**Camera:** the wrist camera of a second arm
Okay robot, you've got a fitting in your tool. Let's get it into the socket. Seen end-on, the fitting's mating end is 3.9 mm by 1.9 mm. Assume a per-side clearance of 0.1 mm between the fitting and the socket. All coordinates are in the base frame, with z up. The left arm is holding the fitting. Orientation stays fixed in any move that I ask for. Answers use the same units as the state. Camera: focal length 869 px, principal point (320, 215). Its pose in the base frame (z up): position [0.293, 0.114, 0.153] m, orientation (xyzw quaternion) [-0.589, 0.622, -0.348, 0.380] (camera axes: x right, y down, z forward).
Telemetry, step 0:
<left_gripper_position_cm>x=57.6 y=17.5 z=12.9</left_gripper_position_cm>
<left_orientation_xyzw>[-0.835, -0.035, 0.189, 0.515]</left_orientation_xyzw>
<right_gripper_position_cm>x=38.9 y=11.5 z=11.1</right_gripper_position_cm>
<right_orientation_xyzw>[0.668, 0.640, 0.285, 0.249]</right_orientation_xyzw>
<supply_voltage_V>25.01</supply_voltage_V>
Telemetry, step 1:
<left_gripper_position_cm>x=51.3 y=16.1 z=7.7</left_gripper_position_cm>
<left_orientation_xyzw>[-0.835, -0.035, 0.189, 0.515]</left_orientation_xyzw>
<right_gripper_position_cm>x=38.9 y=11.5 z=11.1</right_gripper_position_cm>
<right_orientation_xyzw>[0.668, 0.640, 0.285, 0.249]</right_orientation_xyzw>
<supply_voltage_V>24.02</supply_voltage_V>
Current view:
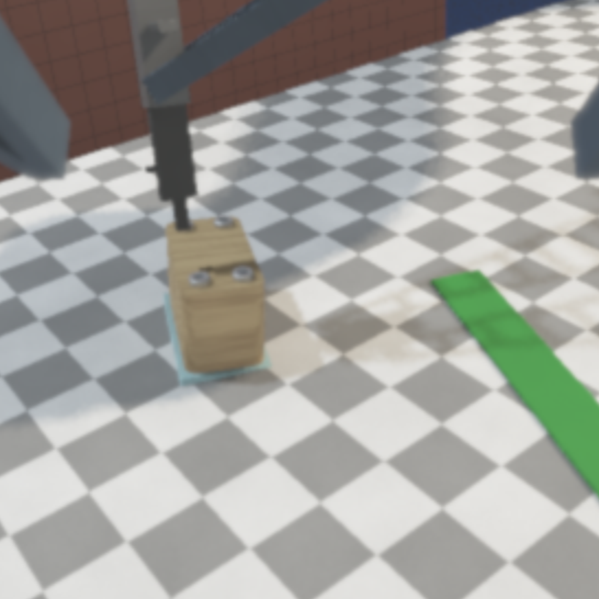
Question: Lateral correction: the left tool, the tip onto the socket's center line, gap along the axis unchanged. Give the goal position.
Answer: x=51.2 y=15.5 z=7.6
